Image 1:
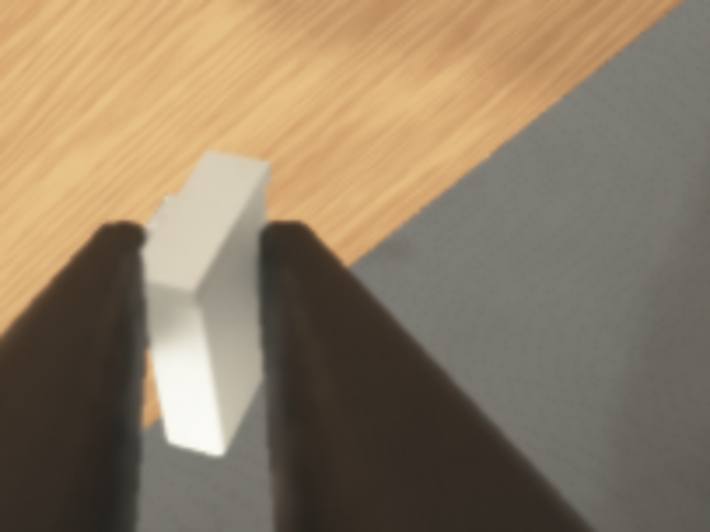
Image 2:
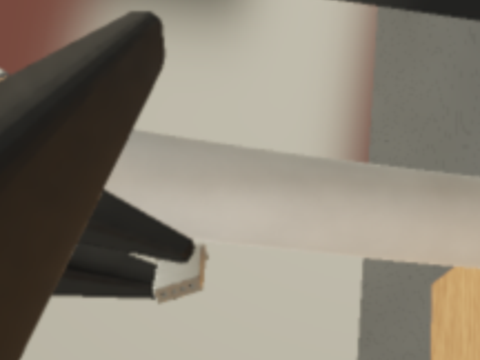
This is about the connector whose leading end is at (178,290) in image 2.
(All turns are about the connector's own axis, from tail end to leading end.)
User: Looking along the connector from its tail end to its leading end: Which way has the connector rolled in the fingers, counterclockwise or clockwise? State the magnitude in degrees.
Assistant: 24° clockwise
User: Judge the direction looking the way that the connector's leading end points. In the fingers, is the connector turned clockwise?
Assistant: Yes
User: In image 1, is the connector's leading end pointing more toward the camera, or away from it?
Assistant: Away
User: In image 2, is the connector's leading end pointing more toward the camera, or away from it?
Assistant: Toward
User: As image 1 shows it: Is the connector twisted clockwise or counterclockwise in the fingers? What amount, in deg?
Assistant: 24° clockwise
